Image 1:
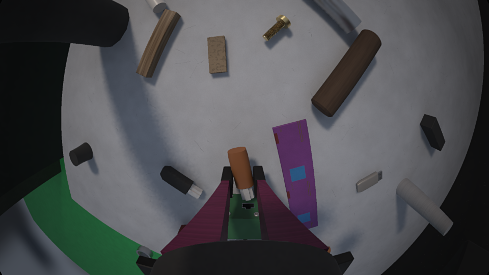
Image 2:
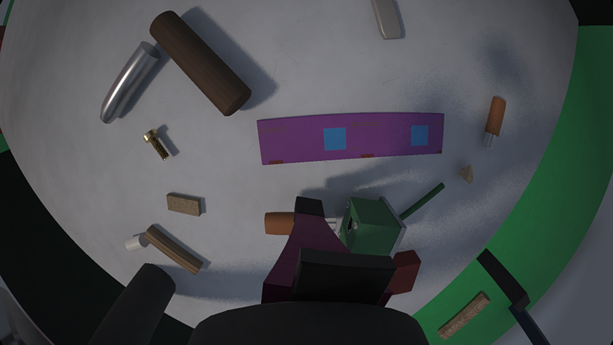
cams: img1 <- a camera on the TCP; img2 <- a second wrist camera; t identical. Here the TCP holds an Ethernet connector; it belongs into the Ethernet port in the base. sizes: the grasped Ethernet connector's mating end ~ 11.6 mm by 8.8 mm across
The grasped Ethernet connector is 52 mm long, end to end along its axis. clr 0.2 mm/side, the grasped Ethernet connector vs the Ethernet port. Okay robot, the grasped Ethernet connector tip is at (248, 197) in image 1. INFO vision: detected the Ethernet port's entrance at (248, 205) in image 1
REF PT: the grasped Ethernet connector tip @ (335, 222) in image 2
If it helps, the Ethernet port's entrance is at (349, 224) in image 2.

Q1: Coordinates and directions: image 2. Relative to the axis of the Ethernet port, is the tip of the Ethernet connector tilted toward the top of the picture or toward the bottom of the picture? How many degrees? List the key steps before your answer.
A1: Tip at (335, 222)
50 mm back along its center line: (268, 223)
If it were straight, that would be at (269, 212)
The difference has a component of 11.3 px toward the bottom of the picture
At about 1.33 px/mm, that's 11.3 / 1.33 = 8.5 mm
Its rear end leans asin(8.5 / 50) = 10° that way, so its tip points toward the top of the picture
Answer: 10° up
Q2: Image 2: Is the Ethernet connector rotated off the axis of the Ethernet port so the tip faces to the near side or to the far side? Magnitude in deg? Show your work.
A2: If it were straight, the Ethernet connector would be seen about 76° from end-on
It's seen about 81° from end-on
Its rear end leans 81 - 76 = 5° to the far side, so its tip points to the near side
Answer: 5° to the near side
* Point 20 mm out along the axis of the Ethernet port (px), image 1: (248, 190)
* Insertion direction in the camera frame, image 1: [0.01, 0.96, 0.29]
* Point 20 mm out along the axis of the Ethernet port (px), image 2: (324, 220)
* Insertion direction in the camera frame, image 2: [0.98, 0.17, 0.07]
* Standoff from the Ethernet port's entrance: 11.7 mm
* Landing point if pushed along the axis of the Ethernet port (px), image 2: (350, 224)
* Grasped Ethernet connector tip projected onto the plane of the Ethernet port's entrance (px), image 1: (248, 206)
